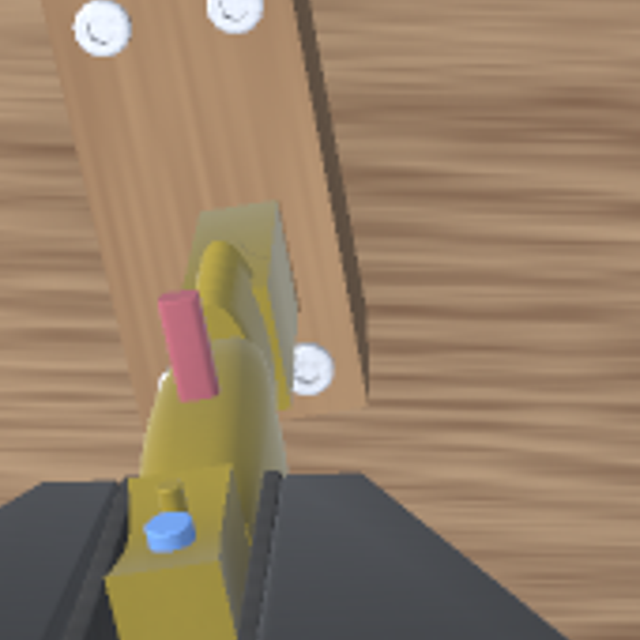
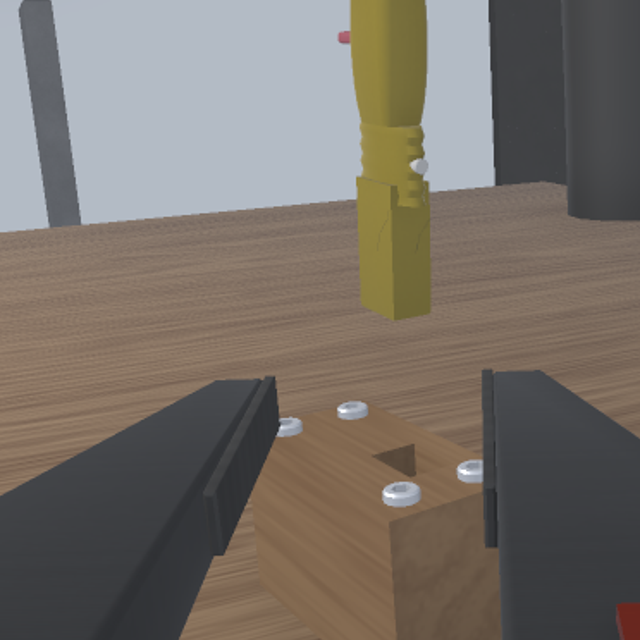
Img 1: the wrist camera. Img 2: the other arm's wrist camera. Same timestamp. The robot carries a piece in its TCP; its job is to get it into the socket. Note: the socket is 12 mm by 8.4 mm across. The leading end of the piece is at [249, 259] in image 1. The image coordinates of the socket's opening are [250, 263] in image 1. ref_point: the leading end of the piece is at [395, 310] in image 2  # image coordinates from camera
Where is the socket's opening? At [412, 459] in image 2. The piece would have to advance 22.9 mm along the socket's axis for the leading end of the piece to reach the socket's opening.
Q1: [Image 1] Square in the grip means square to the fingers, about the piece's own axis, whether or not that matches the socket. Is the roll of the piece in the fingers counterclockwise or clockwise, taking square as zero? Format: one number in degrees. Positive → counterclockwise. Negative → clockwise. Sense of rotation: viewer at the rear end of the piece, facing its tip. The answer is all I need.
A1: 7
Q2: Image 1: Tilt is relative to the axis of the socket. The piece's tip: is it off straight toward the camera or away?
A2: Toward, by 4°.
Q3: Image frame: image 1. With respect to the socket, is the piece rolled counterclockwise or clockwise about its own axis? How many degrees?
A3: Clockwise, 1°
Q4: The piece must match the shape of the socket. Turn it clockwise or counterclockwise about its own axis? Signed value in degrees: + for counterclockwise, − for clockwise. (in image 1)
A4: 1
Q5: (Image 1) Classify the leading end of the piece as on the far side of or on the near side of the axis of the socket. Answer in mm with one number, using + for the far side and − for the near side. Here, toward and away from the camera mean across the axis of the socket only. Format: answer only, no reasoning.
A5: -7.5
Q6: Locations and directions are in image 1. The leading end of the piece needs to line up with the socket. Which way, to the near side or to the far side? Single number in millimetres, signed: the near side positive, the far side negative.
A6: -7.5
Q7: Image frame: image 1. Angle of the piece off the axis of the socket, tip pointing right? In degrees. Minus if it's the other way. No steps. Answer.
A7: -1
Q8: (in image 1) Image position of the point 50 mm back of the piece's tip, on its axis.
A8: [210, 538]
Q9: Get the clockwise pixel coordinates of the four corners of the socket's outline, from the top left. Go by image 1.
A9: [198, 214], [279, 201], [301, 311], [222, 325]
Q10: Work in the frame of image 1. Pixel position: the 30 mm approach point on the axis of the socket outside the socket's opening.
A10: [229, 363]
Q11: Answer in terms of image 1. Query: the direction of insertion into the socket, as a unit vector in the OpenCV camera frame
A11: [0.00, -0.36, 0.93]
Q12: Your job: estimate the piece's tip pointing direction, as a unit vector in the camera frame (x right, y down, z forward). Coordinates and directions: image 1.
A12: [-0.01, -0.42, 0.91]
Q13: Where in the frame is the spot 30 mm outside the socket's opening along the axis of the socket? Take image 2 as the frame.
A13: [401, 275]
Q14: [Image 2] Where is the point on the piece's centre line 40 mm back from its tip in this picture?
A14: [388, 53]
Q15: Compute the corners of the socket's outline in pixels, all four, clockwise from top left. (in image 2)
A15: [370, 455], [414, 443], [455, 463], [410, 477]
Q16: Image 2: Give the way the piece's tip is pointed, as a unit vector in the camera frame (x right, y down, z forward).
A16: [0.00, 0.95, 0.30]
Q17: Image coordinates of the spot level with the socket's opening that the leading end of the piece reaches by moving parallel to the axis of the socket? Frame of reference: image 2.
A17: [403, 444]
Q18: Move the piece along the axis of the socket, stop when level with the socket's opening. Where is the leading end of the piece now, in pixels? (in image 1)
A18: [263, 194]
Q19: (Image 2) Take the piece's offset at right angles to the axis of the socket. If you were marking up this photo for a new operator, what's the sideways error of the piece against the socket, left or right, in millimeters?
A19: Left, 1.2 mm
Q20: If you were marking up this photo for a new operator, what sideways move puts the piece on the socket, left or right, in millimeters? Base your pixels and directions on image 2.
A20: Right, 1.2 mm
